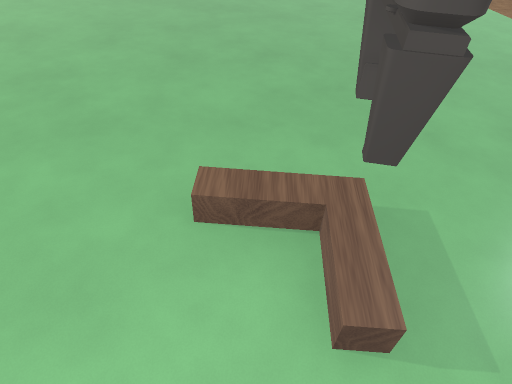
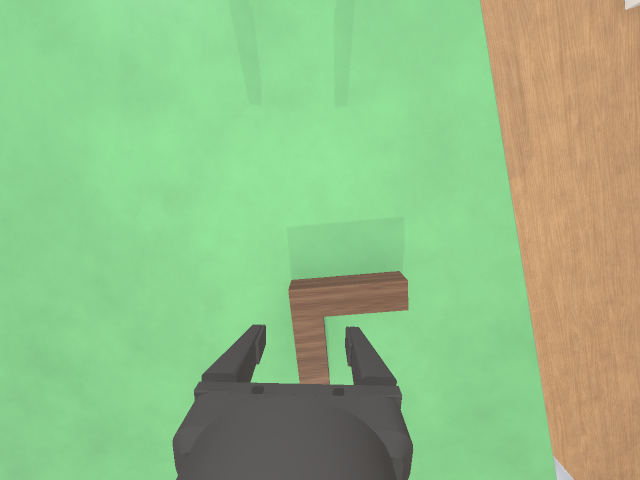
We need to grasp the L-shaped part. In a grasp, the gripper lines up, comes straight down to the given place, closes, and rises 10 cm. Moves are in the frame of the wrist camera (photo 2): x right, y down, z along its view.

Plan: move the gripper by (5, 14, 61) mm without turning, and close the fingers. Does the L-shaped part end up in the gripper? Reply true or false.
true

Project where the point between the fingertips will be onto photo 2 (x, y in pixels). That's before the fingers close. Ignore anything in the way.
(315, 325)

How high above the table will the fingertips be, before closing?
15 mm

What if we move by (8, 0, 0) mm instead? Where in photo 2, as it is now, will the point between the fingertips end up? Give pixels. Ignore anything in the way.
(318, 334)
